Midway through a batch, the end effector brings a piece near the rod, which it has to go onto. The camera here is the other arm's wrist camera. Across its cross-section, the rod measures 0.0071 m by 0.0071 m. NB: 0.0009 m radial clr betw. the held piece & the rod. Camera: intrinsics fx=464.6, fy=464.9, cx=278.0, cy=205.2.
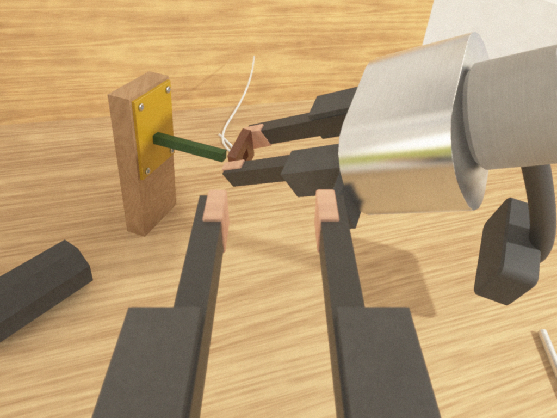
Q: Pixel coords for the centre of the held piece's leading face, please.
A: (237, 154)

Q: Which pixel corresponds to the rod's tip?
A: (224, 156)

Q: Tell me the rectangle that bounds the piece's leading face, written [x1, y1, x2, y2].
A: [226, 127, 246, 180]

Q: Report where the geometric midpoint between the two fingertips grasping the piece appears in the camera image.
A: (239, 155)

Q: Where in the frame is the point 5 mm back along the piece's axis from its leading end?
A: (243, 156)

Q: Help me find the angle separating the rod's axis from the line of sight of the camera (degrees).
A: 69 deg

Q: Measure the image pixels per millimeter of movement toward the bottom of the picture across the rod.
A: 1.4

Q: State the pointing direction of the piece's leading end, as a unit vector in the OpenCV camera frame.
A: [-0.94, -0.27, 0.23]

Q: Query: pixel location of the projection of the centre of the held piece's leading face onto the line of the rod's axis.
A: (237, 159)

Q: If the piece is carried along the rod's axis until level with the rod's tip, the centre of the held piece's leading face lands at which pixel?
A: (224, 151)

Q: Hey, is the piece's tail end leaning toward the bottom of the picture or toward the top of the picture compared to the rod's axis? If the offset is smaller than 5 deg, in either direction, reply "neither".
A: neither

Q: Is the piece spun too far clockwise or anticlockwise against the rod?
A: anticlockwise

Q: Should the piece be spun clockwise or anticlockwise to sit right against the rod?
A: clockwise

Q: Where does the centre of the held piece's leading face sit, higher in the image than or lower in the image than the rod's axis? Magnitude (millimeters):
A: Higher, 3.6 mm

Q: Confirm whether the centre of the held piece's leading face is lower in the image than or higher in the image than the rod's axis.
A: Higher

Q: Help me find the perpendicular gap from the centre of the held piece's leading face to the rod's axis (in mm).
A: 4.4 mm
